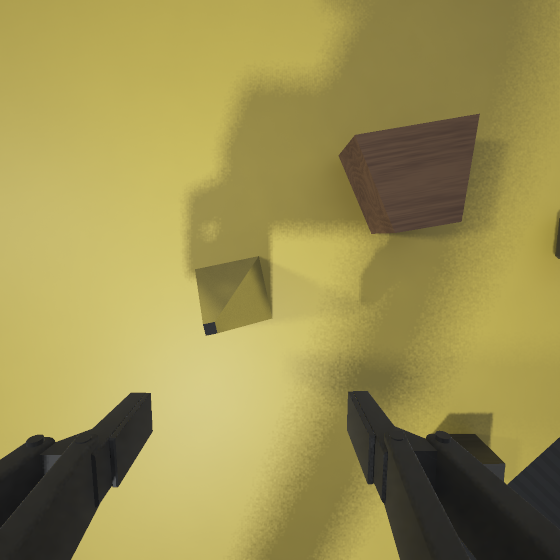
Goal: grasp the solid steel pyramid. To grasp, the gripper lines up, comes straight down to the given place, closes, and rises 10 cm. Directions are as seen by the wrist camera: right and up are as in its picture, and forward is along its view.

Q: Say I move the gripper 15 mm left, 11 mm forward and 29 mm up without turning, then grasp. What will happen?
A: It's held firmly, and lifts cleanly.

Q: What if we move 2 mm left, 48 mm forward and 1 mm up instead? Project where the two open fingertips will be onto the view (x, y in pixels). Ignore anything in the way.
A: (180, 377) and (326, 376)

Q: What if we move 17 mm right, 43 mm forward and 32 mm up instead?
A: (212, 324) and (361, 324)

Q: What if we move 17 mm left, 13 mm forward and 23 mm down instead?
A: (127, 449) and (306, 447)

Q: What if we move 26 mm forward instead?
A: (171, 391) and (336, 390)

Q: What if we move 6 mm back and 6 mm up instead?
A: (146, 402) and (350, 400)

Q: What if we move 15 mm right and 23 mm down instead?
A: (187, 463) and (382, 461)

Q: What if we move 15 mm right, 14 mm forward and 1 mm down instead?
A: (195, 401) and (373, 400)
